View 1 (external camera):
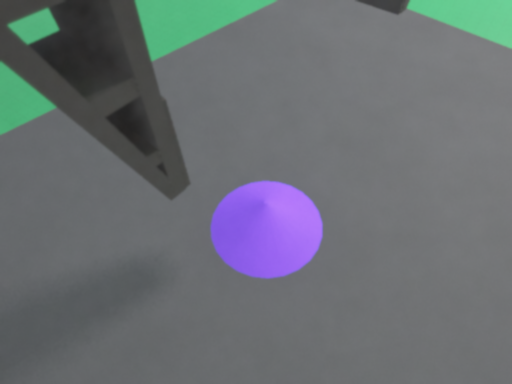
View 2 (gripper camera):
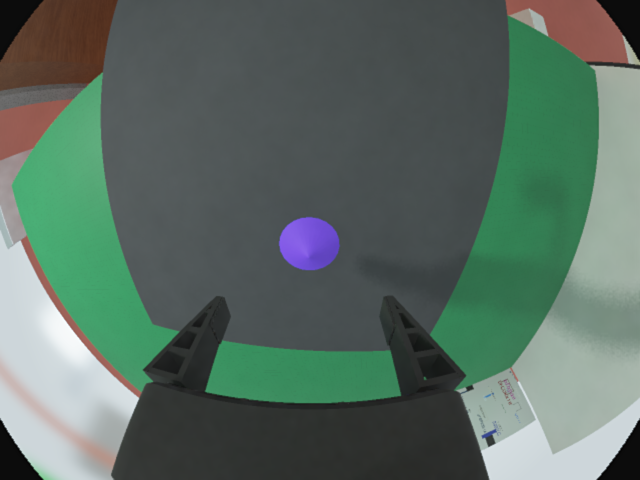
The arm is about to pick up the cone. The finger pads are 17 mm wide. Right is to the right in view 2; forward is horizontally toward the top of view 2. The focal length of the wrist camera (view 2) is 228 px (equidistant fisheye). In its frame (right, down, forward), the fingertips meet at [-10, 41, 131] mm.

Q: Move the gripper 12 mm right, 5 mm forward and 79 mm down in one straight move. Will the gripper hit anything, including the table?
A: No

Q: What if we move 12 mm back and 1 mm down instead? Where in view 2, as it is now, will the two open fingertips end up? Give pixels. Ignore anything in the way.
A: [232, 318] and [377, 318]

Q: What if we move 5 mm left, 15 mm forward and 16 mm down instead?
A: [223, 273] and [371, 272]
